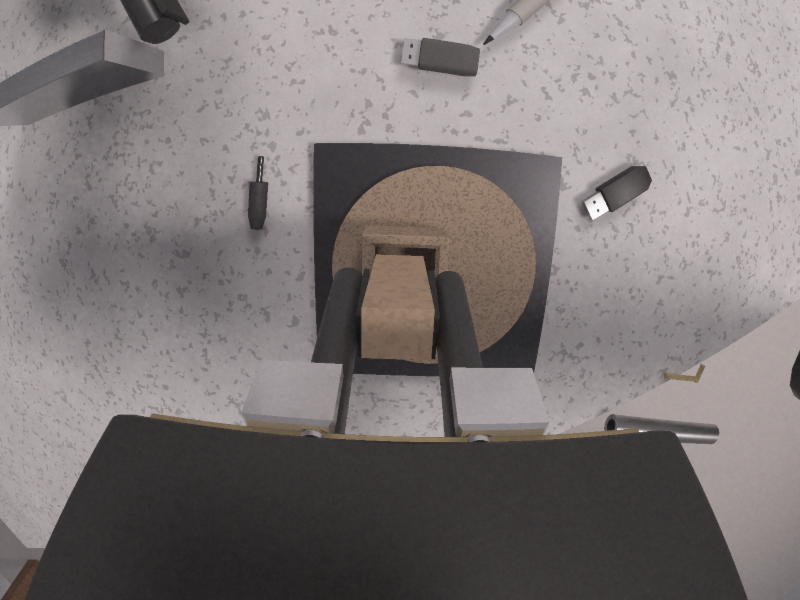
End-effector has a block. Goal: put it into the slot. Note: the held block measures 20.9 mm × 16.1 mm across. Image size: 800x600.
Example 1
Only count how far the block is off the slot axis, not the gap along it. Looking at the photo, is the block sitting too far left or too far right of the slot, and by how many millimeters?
Too far left, 3 mm
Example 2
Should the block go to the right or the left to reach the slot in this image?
The right
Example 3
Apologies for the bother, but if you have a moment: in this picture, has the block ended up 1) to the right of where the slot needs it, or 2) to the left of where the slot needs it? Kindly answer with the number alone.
2
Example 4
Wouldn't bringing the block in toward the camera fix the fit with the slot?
No
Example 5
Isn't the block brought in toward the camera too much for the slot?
Yes
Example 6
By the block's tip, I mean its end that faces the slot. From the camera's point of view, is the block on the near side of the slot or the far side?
The near side.
